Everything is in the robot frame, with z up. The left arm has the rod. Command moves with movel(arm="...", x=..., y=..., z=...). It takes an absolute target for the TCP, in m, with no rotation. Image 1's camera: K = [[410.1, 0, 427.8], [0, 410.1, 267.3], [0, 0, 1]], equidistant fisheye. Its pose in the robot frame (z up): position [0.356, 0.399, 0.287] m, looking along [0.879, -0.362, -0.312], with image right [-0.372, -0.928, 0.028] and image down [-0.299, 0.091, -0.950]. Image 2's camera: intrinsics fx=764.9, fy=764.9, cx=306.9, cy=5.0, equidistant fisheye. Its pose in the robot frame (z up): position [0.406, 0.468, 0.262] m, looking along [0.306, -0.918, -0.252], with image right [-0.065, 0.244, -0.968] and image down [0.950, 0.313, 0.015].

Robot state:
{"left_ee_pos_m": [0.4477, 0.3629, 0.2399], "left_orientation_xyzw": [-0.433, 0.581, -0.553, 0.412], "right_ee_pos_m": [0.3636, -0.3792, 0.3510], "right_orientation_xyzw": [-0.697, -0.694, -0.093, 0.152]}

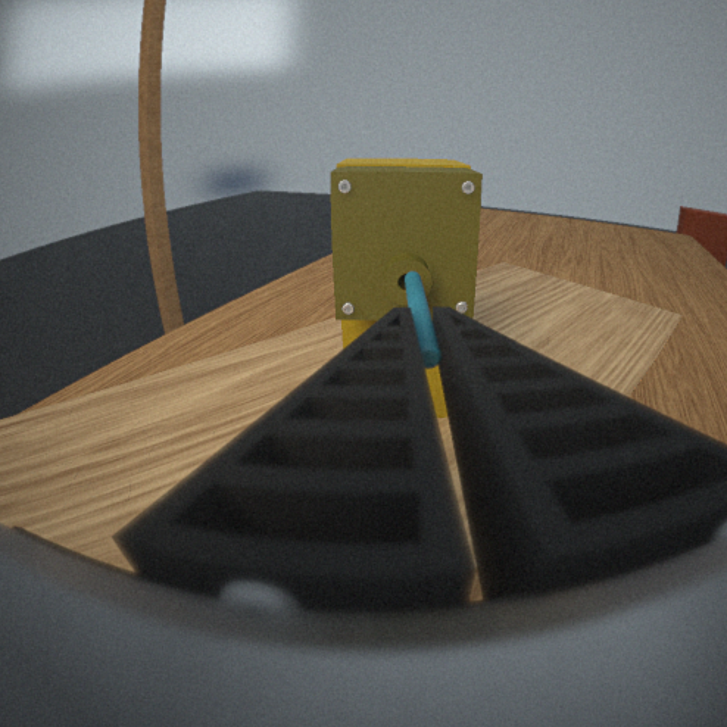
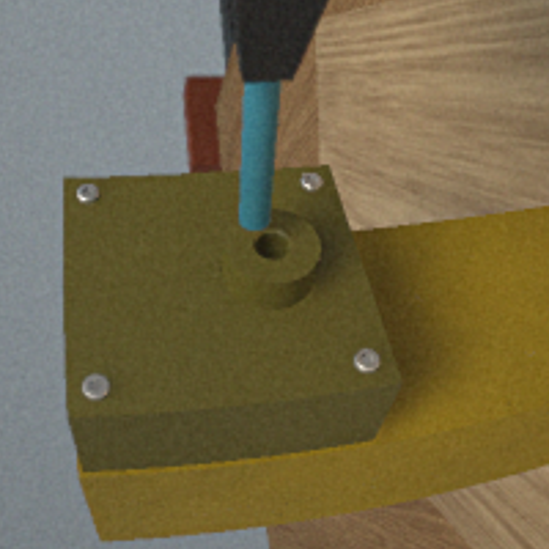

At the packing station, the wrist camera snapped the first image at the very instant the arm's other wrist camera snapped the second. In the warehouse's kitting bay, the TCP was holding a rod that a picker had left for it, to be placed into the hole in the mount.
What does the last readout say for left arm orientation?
[-0.433, 0.581, -0.553, 0.412]
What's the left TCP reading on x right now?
0.4477
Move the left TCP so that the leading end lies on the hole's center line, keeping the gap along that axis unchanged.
movel(arm="left", x=0.4481, y=0.3644, z=0.2362)
